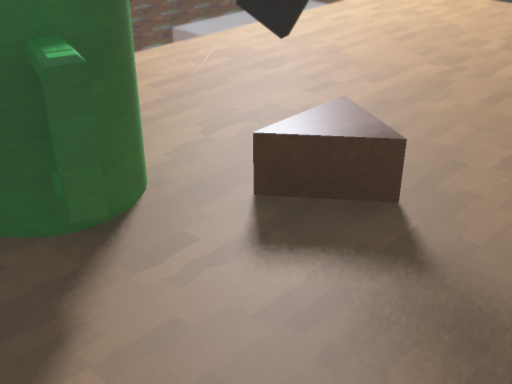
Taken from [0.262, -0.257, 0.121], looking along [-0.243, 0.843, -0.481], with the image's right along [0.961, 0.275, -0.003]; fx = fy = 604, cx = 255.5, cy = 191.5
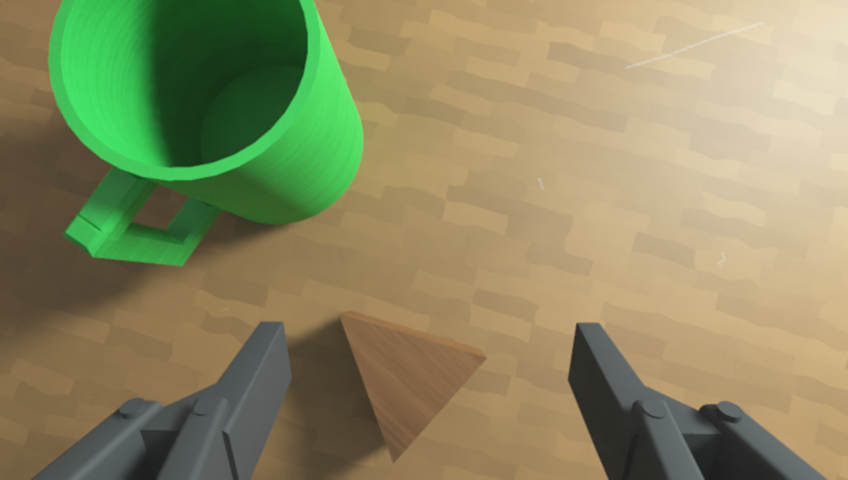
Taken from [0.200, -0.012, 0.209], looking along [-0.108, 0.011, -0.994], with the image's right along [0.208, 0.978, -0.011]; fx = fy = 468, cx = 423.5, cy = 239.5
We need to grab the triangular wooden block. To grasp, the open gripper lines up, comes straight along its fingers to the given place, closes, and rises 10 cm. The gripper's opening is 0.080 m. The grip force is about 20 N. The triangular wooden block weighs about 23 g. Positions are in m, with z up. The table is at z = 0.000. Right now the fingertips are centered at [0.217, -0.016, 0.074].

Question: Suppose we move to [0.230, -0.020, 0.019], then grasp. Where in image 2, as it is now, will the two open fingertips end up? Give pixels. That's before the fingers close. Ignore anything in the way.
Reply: [325, 369] and [527, 370]

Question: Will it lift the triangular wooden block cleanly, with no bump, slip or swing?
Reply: Yes

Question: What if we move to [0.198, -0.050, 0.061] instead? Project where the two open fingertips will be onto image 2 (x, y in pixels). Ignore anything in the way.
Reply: [181, 309] and [436, 310]

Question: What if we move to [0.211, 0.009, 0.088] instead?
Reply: [361, 315] and [677, 316]

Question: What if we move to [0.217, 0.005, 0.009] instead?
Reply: [382, 321] and [573, 321]

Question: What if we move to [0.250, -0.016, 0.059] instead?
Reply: [322, 454] and [583, 456]

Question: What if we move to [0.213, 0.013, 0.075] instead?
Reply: [383, 316] and [667, 317]

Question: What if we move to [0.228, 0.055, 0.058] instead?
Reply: [529, 332] and [784, 333]

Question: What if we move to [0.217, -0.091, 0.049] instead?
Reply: [88, 389] and [327, 390]

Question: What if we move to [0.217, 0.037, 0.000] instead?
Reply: [454, 304] and [637, 305]
